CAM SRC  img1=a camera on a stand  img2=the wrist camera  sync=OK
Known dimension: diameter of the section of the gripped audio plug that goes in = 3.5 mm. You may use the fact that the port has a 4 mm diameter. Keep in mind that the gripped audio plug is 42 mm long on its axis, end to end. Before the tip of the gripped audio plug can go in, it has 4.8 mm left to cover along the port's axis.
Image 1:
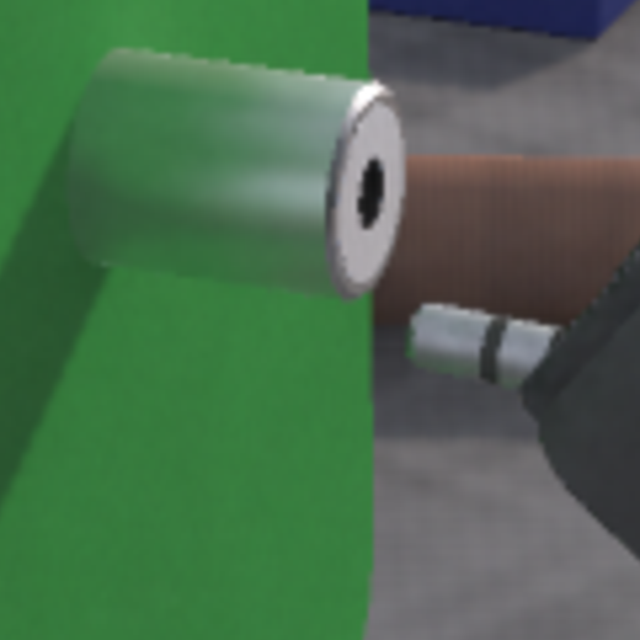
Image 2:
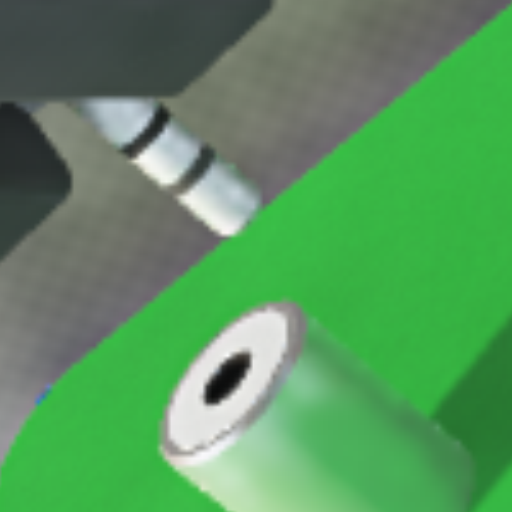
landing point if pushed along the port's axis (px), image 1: x=329, y=320
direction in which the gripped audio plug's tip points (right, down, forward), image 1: [-0.96, -0.21, 0.17]

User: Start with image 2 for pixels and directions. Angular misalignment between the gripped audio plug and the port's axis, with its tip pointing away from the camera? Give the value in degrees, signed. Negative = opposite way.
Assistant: -5
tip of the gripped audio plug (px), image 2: x=247, y=218
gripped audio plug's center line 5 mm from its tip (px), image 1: x=504, y=351
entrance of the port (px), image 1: x=370, y=193
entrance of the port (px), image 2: x=227, y=378
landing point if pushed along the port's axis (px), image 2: x=304, y=267

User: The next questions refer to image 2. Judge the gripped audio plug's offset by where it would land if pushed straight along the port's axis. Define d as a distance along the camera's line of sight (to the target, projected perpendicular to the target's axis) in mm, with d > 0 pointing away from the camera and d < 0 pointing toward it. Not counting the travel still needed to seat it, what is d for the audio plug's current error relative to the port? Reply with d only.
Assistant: 1.9

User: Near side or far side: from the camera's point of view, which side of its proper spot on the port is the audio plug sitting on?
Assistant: Far side
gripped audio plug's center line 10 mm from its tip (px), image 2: x=119, y=109
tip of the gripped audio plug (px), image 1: x=414, y=333

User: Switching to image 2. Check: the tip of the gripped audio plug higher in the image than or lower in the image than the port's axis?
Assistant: higher

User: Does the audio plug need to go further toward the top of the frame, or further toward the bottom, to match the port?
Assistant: Further toward the bottom
